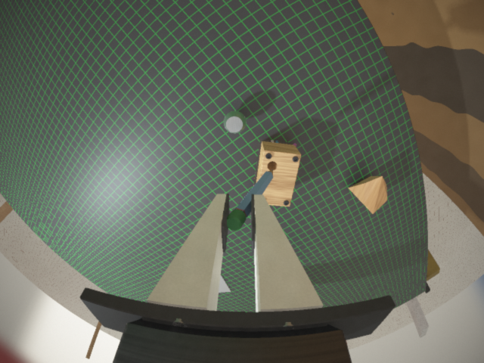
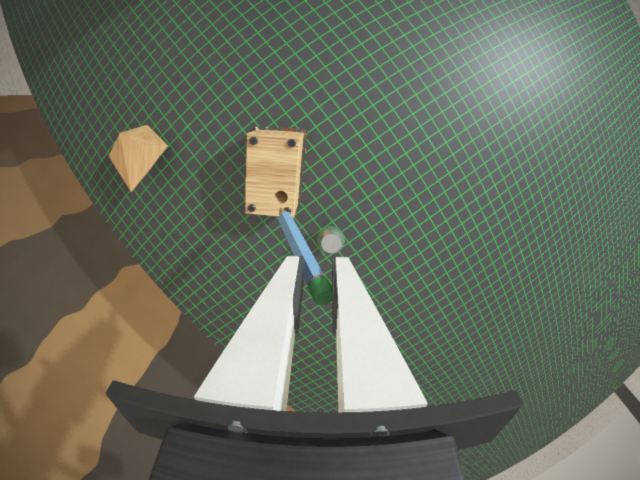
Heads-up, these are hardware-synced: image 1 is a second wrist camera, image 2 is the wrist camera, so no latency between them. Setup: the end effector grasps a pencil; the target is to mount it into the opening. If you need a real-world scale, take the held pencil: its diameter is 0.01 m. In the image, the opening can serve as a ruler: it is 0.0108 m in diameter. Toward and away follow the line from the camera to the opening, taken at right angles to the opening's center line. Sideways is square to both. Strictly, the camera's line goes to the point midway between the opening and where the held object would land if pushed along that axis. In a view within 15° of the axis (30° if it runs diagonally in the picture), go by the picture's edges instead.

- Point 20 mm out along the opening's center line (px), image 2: (276, 205)
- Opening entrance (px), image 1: (272, 166)
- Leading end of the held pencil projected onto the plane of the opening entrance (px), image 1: (270, 163)
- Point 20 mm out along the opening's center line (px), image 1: (274, 173)
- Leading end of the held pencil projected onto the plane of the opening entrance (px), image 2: (283, 200)
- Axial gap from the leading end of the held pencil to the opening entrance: 17.5 mm
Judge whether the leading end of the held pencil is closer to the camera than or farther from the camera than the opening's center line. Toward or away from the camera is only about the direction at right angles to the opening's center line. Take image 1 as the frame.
Closer
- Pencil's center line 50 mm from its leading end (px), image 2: (296, 241)
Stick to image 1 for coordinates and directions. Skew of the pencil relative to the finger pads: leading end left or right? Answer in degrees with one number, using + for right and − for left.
19
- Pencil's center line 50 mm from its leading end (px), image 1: (258, 189)
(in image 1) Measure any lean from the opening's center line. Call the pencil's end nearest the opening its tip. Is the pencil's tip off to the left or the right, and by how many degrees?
The right, 17°
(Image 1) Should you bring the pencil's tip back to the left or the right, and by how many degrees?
The left, 17°
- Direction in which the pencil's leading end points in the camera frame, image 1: [0.33, -0.35, 0.88]
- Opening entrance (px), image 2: (281, 197)
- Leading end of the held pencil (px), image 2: (280, 207)
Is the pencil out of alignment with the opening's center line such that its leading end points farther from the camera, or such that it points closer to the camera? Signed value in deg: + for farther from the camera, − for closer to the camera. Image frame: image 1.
10
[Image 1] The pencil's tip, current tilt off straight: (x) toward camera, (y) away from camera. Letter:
y
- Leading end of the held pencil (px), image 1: (272, 170)
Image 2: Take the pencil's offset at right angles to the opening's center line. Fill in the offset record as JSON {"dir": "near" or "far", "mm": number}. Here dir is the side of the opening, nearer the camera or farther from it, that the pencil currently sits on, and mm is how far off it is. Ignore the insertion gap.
{"dir": "far", "mm": 1.6}
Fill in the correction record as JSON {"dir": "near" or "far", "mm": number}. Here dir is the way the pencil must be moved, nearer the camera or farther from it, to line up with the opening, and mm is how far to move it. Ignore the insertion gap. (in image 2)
{"dir": "near", "mm": 1.6}
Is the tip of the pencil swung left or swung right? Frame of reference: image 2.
It's swung left.
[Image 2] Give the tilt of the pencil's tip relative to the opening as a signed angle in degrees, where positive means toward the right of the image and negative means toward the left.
-19°
